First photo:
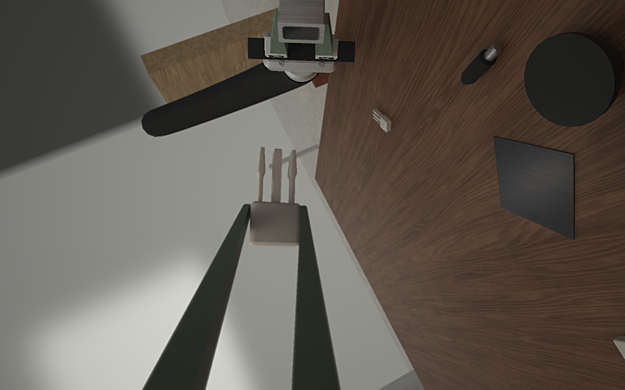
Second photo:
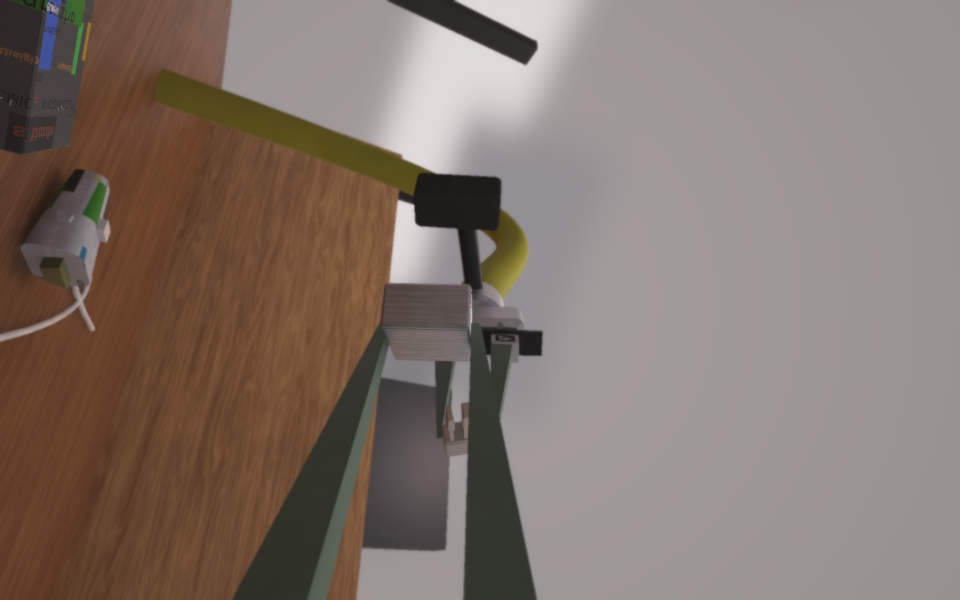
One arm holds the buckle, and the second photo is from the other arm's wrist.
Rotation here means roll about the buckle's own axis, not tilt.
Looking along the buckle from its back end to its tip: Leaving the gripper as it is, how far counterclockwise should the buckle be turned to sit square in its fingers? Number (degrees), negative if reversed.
11

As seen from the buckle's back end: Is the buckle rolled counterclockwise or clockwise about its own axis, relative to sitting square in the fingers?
Clockwise

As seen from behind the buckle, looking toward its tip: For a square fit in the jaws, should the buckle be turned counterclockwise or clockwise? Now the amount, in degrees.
Counterclockwise, 11 degrees
